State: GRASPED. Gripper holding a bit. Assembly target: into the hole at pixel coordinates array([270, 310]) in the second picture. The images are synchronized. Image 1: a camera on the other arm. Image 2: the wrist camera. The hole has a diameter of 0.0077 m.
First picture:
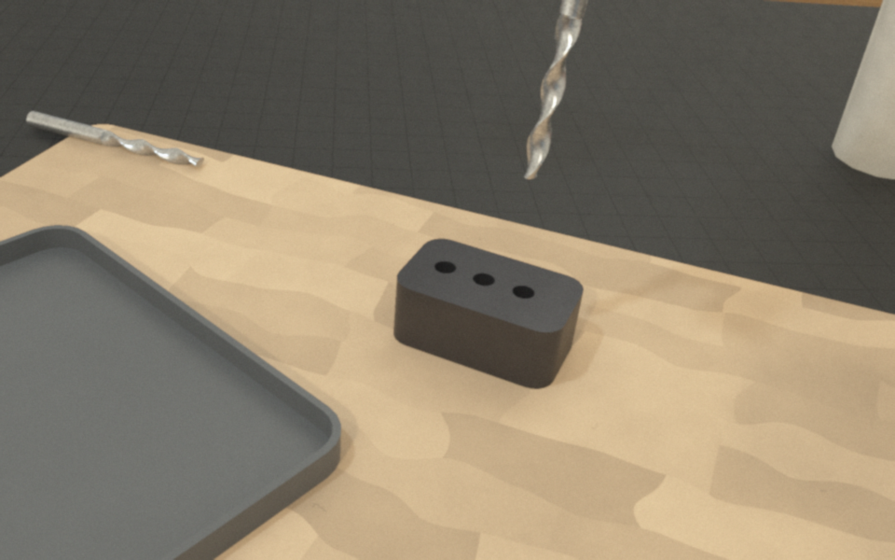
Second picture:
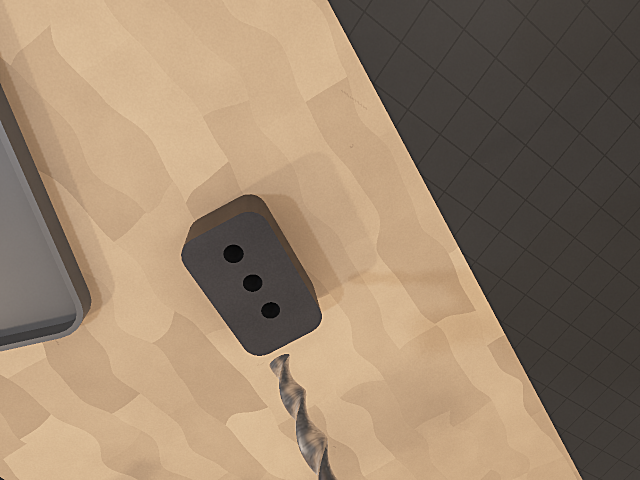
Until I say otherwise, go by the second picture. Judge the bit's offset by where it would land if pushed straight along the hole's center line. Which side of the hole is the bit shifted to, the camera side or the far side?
The camera side, 5.9 mm.
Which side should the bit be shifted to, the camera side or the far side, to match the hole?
The far side, 5.9 mm.
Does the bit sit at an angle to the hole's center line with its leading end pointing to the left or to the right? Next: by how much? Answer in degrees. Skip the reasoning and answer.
10° left
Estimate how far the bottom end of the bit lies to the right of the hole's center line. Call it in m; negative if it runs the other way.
0.0015
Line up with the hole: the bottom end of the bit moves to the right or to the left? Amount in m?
0.0015 m left
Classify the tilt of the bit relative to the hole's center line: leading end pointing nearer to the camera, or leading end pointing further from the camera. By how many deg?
1° further
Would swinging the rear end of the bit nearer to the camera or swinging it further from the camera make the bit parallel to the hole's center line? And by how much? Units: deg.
1° further
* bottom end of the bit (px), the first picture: [530, 176]
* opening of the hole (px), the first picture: [523, 292]
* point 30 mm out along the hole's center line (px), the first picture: [535, 215]
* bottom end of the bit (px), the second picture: [279, 360]
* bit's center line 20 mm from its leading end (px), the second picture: [296, 401]
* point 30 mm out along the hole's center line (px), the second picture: [274, 354]
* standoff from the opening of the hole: 0.0413 m
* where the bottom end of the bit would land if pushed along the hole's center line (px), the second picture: [273, 297]
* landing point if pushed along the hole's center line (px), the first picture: [514, 282]
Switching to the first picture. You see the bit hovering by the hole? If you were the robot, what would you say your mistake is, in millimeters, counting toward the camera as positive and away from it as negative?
-4.8 mm
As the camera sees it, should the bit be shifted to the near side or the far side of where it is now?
the near side
